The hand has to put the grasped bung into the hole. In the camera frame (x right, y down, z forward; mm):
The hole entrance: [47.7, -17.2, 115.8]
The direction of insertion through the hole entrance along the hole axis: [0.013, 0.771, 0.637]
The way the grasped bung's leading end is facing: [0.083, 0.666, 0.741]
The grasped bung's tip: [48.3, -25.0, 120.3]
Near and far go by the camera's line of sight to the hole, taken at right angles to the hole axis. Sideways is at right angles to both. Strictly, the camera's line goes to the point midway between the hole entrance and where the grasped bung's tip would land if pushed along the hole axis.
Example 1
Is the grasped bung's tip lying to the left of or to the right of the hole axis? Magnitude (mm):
2.9 mm left
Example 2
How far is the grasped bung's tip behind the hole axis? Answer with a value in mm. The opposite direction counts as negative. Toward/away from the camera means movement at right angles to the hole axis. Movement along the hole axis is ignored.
+7.9
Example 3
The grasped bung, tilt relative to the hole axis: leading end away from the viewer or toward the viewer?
away
